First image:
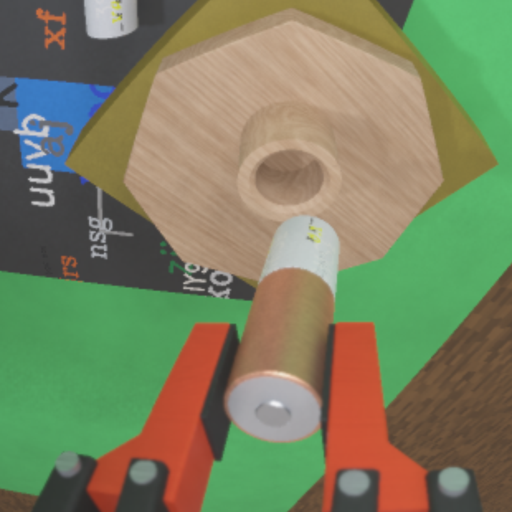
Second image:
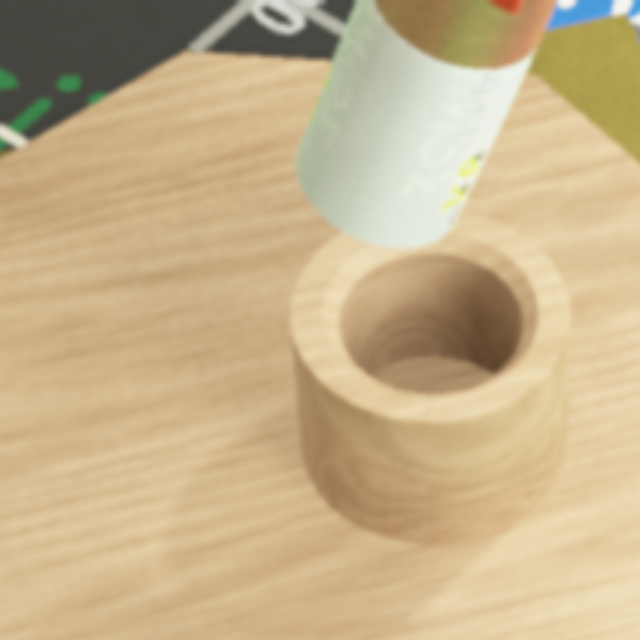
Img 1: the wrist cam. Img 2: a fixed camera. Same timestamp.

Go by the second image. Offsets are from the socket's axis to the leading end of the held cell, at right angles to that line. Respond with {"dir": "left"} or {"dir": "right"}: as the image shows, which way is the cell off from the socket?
{"dir": "left"}
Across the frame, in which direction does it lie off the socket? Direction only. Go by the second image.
left
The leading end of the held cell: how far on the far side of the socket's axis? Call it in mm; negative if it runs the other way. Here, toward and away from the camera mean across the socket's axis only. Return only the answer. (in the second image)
-1.7
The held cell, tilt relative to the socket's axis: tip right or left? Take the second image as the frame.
left
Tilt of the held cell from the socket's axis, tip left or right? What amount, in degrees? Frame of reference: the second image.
left, 19°
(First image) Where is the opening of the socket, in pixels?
(289, 183)
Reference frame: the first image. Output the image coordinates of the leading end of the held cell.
(306, 245)
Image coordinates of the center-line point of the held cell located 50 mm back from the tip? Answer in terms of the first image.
(285, 348)
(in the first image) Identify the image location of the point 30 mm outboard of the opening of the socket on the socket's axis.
(292, 244)
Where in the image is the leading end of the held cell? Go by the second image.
(377, 184)
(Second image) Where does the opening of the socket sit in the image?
(430, 312)
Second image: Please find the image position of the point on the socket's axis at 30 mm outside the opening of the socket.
(426, 148)
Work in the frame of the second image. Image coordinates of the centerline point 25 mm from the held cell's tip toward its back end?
(440, 39)
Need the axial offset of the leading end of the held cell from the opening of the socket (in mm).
25.7 mm
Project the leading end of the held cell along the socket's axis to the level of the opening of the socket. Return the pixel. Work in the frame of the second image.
(383, 323)
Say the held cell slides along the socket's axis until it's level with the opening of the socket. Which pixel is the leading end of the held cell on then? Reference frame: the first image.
(301, 193)
